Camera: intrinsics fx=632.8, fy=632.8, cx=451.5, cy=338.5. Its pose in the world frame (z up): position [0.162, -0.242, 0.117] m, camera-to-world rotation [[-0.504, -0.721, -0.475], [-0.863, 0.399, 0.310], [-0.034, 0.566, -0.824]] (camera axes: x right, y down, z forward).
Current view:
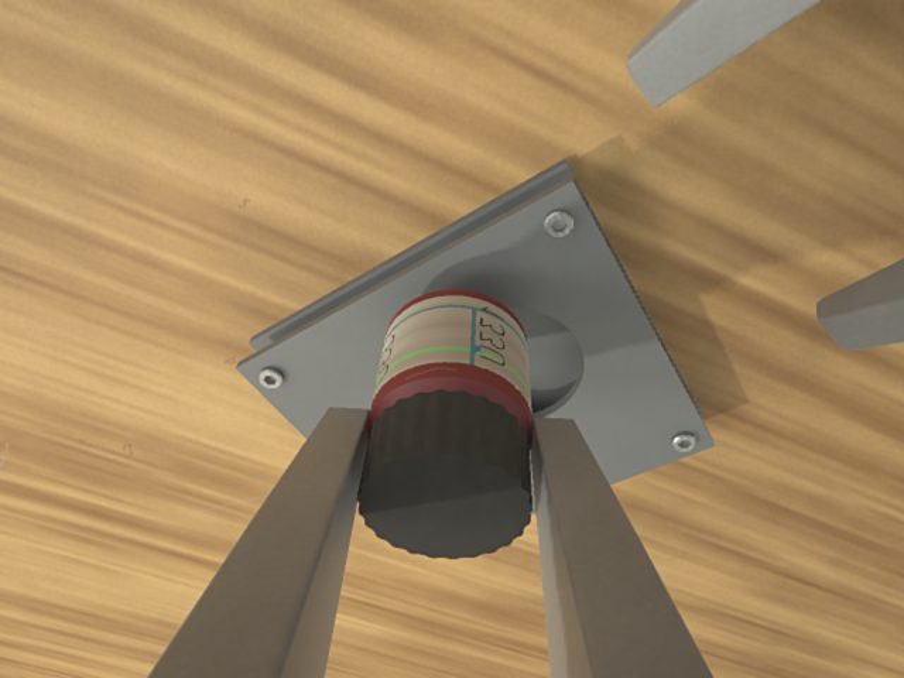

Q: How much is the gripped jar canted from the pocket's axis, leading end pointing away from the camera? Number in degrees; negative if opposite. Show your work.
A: Leading end at [456, 340]
30 mm back along its center line: [447, 462]
If it were straight, that would be at [451, 451]
The difference has a component of 11.0 px farther from the camera
At about 4.65 px/mm, that's 11.0 / 4.65 = 2.4 mm
Its rear end leans asin(2.4 / 30) = 5° that way, so its leading end points closer to the camera
=> -5
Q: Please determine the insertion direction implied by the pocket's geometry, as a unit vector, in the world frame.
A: [0.00, 0.00, -1.00]
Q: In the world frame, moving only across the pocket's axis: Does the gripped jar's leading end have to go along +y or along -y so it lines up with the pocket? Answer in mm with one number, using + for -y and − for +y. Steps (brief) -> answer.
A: Move right ≈ 10.7 mm, along [-0.47, -0.88, 0.00]
Move farther from the camera ≈ 10.8 mm, along [-0.88, 0.47, 0.00]
y: 10.7 × -0.88 + 10.8 × 0.47 = -4.3 mm
=> +4.3
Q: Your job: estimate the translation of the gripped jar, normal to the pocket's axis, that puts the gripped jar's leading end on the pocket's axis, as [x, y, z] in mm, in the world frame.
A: [-14.6, -4.4, 0.0]
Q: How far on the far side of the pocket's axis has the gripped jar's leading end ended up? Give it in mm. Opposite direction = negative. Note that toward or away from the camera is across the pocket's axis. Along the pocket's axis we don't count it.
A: -10.8
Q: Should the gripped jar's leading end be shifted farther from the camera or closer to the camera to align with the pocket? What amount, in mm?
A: farther, 10.8 mm
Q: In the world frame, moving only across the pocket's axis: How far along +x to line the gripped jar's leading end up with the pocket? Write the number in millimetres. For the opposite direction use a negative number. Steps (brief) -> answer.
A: Move right ≈ 10.7 mm, along [-0.47, -0.88, 0.00]
Move farther from the camera ≈ 10.8 mm, along [-0.88, 0.47, 0.00]
x: 10.7 × -0.47 + 10.8 × -0.88 = -14.5 mm
=> -14.5
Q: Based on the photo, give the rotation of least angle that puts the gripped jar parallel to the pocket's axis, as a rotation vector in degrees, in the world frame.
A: [3, 3, 0]
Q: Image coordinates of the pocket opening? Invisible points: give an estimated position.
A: [510, 369]
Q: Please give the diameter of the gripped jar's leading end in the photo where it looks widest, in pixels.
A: 118 px
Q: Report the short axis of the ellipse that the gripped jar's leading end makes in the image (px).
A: 91 px
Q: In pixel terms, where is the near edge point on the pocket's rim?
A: [511, 308]
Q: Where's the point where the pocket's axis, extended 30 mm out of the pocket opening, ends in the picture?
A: [518, 477]
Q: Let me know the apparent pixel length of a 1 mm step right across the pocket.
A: 4.8
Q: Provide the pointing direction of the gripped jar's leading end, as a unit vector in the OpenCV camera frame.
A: [0.05, -0.63, 0.78]
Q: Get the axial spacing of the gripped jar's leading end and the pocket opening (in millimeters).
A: 4.8 mm
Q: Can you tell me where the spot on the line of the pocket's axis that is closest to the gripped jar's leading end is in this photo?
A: [511, 384]
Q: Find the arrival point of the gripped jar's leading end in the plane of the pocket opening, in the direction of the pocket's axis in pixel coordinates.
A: [457, 327]
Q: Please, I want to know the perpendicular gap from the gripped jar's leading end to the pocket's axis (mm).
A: 15.2 mm
